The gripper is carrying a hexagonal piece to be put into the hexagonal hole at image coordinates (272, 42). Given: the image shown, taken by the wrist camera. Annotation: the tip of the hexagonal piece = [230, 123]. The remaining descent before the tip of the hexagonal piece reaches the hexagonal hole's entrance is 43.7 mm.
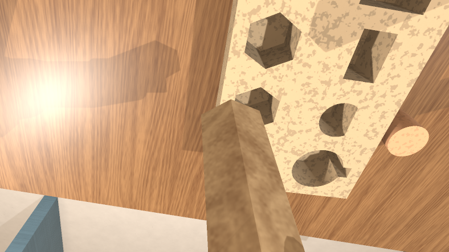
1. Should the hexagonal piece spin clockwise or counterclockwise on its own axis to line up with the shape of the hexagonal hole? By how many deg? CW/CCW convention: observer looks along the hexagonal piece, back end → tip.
Clockwise, 9°
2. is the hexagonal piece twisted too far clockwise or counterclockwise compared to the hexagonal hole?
counterclockwise
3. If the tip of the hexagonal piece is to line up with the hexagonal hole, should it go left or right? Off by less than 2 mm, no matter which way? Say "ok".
Right
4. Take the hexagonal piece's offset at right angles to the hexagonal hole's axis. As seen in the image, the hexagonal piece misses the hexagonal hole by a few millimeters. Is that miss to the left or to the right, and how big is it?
To the left, 27.5 mm
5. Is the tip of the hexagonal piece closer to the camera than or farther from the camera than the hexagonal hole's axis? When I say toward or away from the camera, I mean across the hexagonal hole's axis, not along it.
Farther
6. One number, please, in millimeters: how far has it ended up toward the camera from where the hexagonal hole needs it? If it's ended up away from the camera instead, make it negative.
-17.0 mm
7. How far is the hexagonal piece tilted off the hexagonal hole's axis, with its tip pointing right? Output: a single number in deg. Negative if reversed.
-5
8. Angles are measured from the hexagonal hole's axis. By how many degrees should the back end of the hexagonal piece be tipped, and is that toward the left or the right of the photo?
5°, toward the left.
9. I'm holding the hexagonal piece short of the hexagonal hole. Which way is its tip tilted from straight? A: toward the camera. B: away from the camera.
A
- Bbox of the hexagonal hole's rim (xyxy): [245, 13, 300, 67]
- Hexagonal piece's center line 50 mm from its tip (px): [249, 234]
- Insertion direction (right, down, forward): [0.00, -0.52, 0.85]
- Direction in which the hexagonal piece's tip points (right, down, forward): [-0.10, -0.61, 0.79]
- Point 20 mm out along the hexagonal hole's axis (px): [278, 56]
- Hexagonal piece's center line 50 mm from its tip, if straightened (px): [232, 224]
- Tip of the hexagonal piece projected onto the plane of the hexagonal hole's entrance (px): [229, 79]
